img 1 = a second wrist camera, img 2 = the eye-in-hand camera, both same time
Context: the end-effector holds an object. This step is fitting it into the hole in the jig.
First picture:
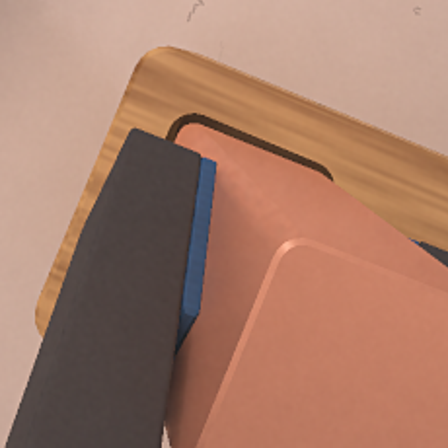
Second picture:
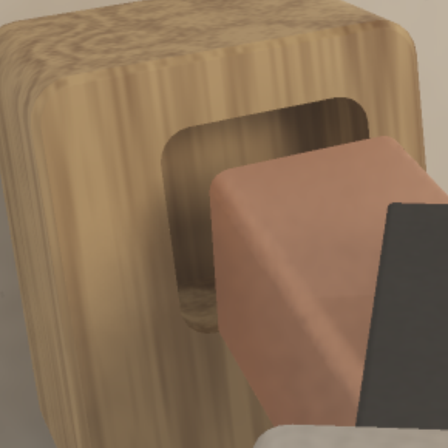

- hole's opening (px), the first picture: (226, 221)
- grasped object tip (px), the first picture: (228, 224)
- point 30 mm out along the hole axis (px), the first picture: (210, 260)
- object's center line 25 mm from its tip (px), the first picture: (266, 279)
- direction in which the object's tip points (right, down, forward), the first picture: [-0.16, -0.01, 0.99]
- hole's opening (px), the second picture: (275, 214)
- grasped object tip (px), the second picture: (307, 236)
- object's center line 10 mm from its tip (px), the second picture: (350, 293)
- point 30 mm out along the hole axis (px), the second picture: (406, 328)
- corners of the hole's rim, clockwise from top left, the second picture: (156, 133), (365, 91), (383, 288), (184, 340)
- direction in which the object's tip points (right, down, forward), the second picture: [-0.44, -0.40, 0.81]
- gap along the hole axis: 6.7 mm
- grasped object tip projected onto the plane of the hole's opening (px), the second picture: (282, 215)
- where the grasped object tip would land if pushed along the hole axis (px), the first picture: (231, 217)
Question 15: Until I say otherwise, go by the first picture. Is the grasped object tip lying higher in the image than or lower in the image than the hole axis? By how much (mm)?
0.5 mm higher
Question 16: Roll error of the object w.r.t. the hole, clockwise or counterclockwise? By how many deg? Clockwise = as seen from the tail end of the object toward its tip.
0 deg
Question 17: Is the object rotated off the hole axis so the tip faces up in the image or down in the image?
up
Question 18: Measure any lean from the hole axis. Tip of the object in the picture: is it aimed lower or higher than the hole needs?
higher
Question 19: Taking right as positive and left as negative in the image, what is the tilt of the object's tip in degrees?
-11°
